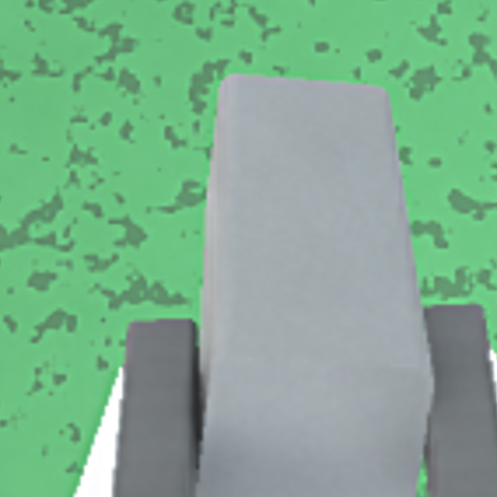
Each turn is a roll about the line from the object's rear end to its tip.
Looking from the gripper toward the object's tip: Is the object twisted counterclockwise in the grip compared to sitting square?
No
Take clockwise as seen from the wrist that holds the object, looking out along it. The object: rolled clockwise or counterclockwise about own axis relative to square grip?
Clockwise
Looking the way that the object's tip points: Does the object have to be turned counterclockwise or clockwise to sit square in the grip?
Counterclockwise
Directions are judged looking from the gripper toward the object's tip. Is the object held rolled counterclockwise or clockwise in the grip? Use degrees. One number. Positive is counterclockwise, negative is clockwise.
-8
